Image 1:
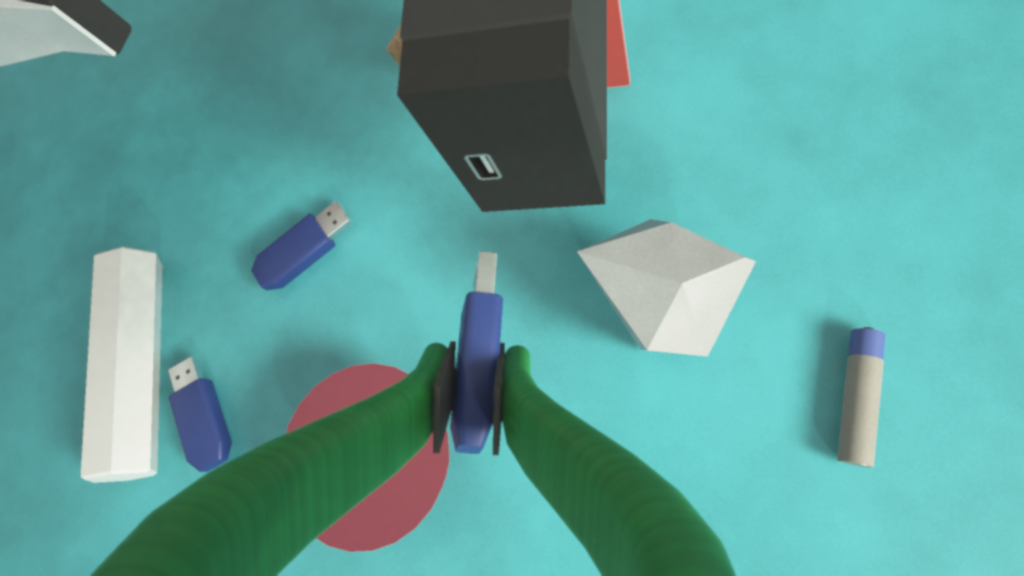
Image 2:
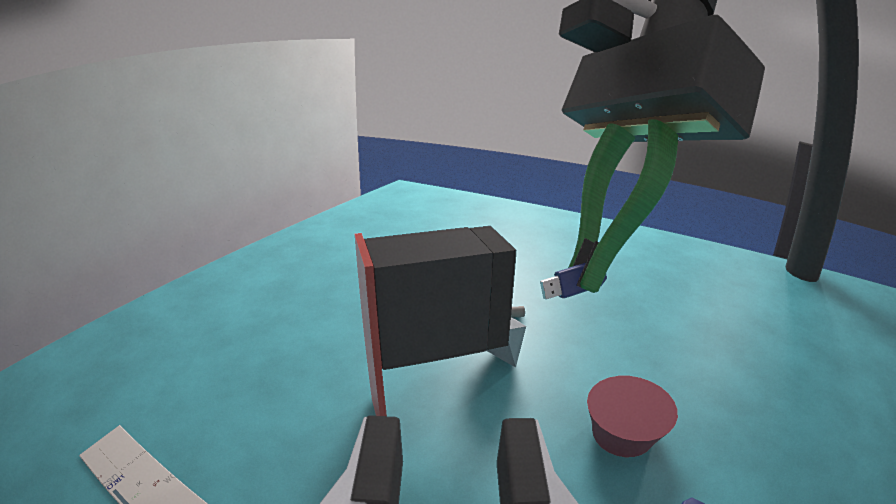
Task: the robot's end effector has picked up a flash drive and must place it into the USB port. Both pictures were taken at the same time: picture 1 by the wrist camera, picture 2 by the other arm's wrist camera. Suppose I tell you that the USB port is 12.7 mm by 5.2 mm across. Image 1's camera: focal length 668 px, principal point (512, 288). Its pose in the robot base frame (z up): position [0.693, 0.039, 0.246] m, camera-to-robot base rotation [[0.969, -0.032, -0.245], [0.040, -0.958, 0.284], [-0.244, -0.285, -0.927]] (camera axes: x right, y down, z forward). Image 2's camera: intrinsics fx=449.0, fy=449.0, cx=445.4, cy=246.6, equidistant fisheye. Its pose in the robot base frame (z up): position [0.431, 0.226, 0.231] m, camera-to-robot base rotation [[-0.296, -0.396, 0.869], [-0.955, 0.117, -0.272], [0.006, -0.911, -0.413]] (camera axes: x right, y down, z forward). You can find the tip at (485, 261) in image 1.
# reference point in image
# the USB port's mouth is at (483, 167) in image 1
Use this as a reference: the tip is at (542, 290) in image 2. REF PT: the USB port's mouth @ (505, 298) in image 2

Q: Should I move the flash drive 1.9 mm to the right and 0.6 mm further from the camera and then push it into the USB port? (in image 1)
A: Not yet. That move goes the wrong way. Tilt the flash drive's rear end 7° further from the camera, pivoting on its tip. Twist it 23° anticlockwise, as seen from its rear end. Shift the flash drive 1.9 mm to the left and 0.6 mm further from the camera. Then push it straight in.
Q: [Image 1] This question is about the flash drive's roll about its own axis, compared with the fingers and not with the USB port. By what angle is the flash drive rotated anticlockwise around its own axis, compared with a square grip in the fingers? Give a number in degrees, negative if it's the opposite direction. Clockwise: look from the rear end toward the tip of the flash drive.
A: -9
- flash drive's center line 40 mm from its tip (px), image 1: (472, 416)
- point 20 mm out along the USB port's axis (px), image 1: (479, 237)
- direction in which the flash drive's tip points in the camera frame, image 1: [0.06, -0.92, 0.40]
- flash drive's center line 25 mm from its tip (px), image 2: (575, 280)
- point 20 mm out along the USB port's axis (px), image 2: (534, 293)
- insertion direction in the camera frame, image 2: [-0.96, 0.12, -0.27]
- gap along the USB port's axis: 26.8 mm
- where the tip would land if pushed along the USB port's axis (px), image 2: (504, 297)
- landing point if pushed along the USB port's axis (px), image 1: (490, 166)
